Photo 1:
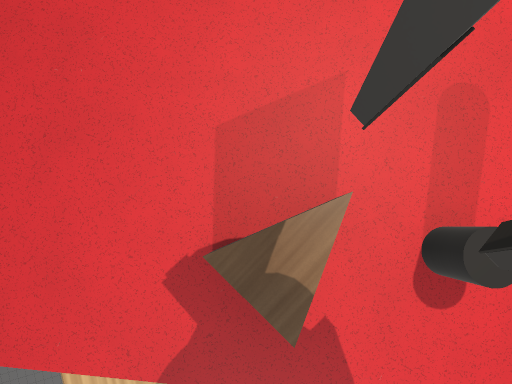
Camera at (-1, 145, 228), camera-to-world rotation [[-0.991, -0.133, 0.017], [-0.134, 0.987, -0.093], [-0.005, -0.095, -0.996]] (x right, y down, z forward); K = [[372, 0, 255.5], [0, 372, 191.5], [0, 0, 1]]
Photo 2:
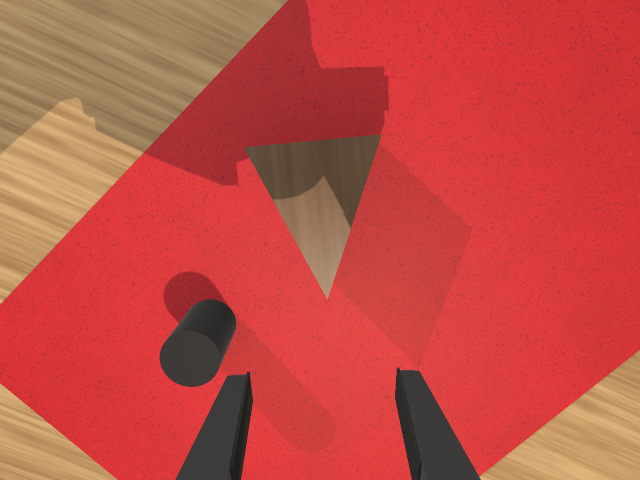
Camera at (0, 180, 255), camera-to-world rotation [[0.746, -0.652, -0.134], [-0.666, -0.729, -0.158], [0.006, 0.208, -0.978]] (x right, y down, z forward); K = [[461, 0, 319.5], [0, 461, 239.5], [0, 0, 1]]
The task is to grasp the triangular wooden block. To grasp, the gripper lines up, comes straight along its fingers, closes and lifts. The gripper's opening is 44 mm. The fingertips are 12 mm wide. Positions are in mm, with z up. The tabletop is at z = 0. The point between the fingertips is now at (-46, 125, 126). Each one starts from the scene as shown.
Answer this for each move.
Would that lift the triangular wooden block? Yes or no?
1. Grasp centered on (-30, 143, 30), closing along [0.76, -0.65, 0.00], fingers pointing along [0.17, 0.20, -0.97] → Yes
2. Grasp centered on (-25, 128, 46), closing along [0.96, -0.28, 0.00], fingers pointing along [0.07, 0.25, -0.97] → No
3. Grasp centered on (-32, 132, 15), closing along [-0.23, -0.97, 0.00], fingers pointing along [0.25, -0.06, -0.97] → No
